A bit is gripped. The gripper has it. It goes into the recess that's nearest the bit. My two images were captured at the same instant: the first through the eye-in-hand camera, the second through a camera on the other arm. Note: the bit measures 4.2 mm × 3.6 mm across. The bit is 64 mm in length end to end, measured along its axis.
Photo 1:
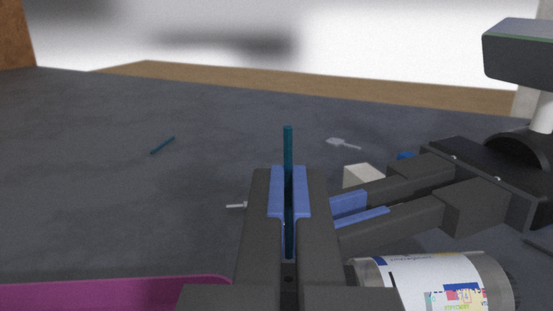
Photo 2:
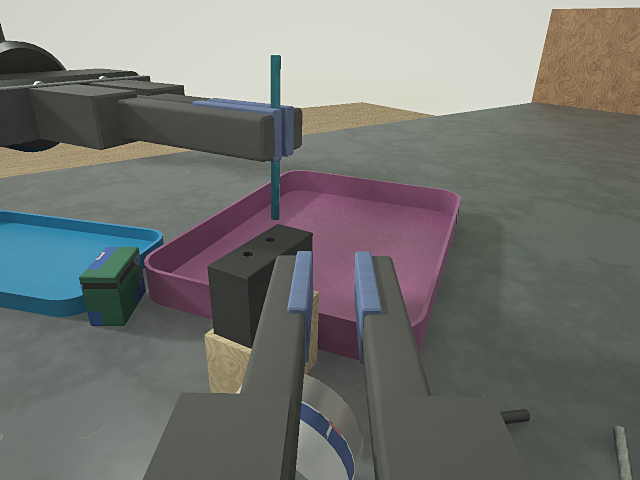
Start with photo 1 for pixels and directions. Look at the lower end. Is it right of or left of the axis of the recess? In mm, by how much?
0.1 mm right

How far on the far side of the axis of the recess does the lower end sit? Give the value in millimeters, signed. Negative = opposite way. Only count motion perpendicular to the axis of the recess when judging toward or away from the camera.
2.5

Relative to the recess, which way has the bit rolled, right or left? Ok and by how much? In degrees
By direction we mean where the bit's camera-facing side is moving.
Can't tell exactly from this view: probably between 14.0° left and 15.0° right. A closer look or another angle would help.
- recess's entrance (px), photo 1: [288, 278]
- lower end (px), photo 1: [288, 257]
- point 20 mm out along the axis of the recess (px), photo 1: [288, 243]
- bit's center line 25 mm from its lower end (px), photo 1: [288, 211]
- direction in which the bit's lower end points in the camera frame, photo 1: [0.02, 0.92, 0.38]
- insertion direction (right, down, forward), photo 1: [0.00, 0.92, 0.40]
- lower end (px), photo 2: [275, 218]
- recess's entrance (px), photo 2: [270, 239]
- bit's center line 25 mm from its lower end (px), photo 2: [275, 160]
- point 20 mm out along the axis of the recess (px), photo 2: [269, 196]
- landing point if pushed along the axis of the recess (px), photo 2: [275, 240]
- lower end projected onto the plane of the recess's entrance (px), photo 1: [288, 275]

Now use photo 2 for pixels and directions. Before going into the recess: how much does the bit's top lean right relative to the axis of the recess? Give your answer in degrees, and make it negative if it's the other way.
1.2
